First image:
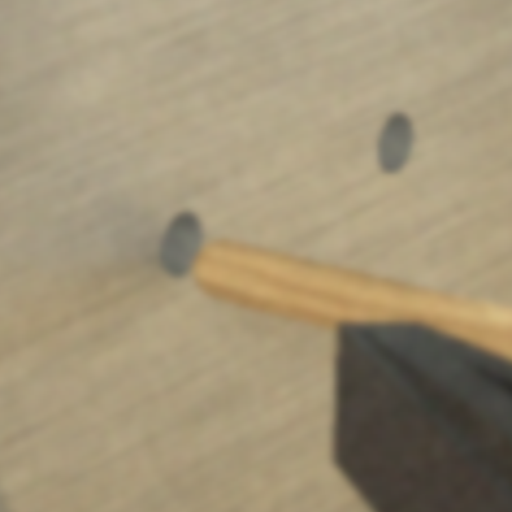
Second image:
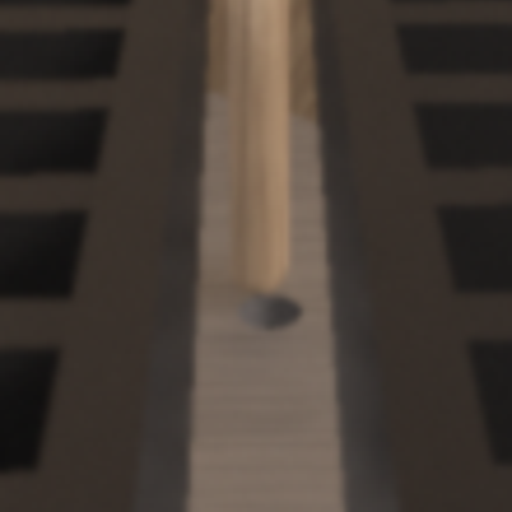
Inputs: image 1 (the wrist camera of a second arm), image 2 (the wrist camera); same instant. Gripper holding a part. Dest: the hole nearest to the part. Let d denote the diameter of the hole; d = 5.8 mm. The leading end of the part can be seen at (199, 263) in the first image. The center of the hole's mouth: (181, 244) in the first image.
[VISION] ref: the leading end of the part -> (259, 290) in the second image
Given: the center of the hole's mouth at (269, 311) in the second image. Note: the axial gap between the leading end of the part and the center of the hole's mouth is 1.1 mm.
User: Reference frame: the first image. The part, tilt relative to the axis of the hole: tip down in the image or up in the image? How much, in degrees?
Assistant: 0.0 degrees
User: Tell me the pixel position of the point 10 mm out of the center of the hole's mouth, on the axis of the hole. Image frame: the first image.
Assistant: (277, 268)
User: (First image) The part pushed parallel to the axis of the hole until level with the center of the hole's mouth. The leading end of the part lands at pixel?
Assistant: (189, 261)
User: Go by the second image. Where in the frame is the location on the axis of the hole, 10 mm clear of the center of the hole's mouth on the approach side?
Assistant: (269, 209)
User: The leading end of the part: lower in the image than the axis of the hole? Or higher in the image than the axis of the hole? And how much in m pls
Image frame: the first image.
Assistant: 0.0012 m lower
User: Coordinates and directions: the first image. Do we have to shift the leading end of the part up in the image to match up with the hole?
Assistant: Yes
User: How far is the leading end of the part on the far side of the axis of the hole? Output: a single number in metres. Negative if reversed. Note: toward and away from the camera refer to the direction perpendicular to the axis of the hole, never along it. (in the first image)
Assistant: 0.0016
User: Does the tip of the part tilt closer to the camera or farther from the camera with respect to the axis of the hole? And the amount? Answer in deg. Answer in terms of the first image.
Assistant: 0.0 degrees
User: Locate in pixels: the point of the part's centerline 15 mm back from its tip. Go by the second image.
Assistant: (258, 136)
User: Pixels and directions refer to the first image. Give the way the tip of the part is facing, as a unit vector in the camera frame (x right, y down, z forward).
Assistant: [-0.68, -0.18, 0.71]
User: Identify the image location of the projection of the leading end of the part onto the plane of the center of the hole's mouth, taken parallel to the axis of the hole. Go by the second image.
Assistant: (259, 300)
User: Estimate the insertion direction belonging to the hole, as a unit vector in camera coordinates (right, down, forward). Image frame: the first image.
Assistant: [-0.68, -0.18, 0.71]
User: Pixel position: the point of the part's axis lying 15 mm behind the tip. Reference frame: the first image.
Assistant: (345, 300)
